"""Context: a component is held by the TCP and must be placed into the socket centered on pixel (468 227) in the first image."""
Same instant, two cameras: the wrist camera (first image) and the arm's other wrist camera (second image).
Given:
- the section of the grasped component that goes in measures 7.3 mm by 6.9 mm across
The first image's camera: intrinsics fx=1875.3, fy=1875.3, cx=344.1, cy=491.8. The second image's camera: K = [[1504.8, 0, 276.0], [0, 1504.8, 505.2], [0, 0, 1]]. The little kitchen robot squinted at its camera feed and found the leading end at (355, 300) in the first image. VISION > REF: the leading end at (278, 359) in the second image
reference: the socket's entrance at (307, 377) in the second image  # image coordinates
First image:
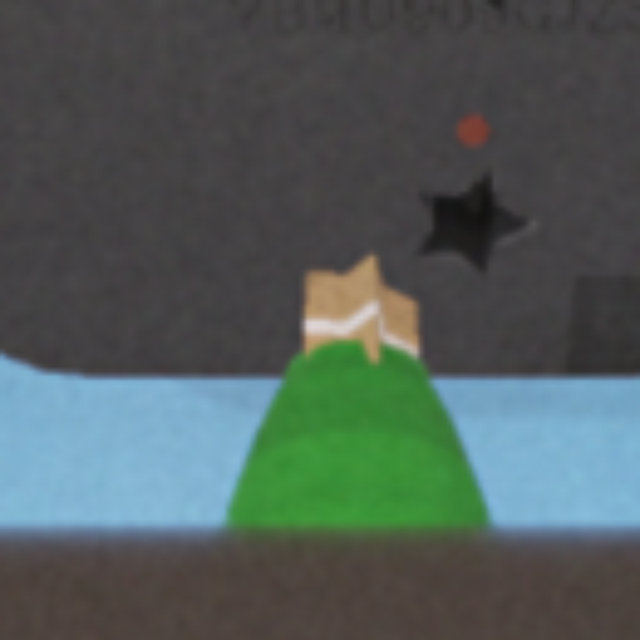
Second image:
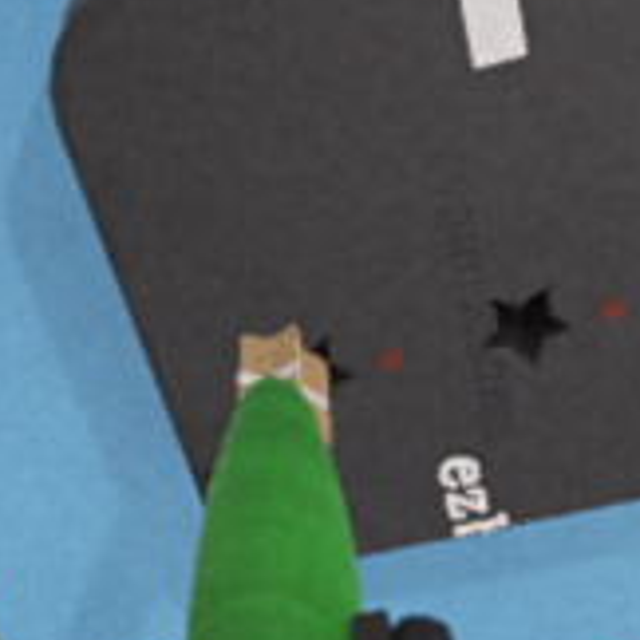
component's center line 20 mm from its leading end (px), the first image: (357, 495)
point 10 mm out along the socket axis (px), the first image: (476, 308)
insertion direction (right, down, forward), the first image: [0.00, -0.62, 0.78]
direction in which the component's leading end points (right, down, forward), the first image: [0.00, -0.62, 0.78]
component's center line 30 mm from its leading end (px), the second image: (279, 613)
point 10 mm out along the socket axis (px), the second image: (309, 444)
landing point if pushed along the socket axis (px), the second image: (278, 305)
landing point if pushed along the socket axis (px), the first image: (355, 234)
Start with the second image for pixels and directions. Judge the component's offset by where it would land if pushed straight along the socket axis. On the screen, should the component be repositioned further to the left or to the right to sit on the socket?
It should be repositioned further to the right.
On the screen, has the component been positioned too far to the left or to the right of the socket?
It has been positioned too far to the left.
